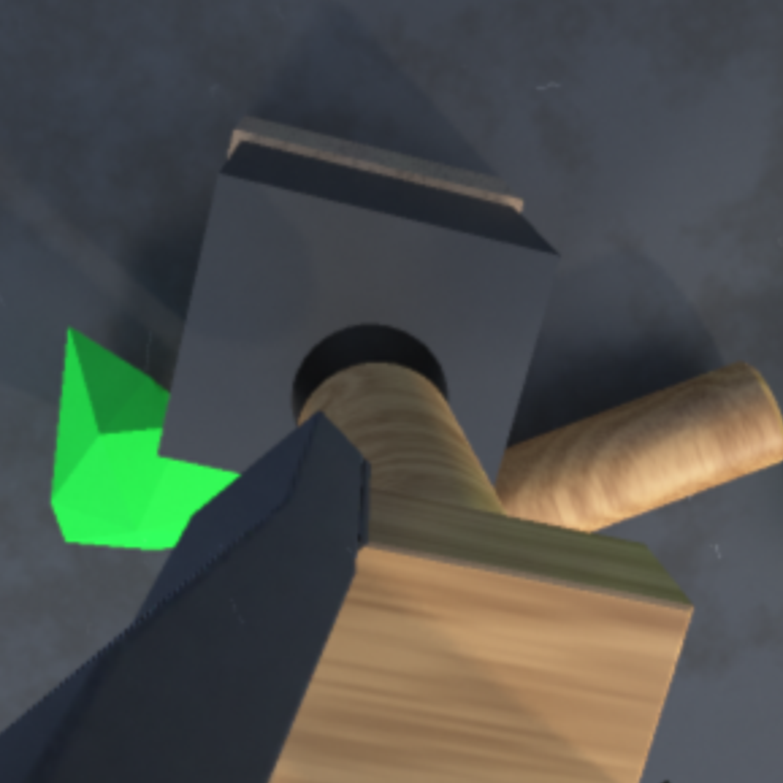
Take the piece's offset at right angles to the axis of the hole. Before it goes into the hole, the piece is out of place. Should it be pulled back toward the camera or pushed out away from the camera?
Pulled back

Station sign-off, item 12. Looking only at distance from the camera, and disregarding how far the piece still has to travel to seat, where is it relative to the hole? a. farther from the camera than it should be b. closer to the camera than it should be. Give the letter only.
a

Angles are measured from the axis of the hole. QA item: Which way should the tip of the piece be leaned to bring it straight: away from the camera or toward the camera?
The tip should be leaned 2° toward the camera.

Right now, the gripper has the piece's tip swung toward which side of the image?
Left

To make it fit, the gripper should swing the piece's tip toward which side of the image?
Right
